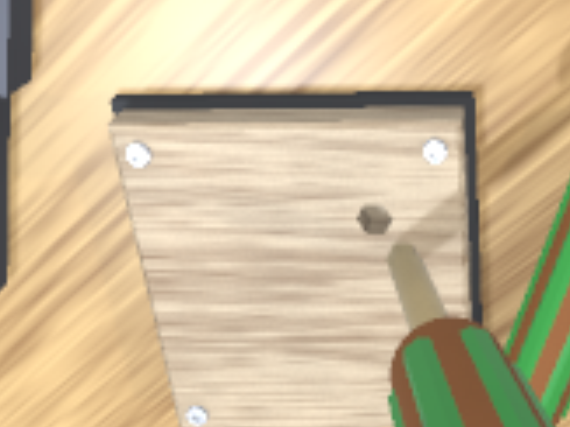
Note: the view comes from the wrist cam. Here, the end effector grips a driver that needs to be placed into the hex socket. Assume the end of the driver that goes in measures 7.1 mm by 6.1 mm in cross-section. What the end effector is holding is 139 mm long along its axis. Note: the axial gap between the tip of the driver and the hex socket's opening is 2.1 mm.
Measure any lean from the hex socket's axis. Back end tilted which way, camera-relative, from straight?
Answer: Toward the camera.
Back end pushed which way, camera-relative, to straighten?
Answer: Away from the camera.
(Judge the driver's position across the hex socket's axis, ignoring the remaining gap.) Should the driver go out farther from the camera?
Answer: No
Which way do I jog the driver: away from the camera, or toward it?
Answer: toward
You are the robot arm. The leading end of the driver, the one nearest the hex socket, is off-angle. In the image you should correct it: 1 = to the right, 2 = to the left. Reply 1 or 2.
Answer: 1
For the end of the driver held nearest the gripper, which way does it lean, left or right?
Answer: right
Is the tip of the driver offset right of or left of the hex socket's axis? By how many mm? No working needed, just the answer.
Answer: 7.6 mm right
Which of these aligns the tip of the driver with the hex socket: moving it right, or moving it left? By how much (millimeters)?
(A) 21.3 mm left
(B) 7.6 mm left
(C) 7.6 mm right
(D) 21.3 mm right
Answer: B
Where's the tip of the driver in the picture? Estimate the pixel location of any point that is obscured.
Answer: (403,257)
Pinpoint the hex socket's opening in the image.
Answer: (374,219)
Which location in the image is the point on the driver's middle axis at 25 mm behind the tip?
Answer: (415,290)
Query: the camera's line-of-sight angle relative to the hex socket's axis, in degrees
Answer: 22
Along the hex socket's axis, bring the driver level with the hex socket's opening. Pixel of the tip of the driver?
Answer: (403,253)
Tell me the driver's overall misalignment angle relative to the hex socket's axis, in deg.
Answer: 14
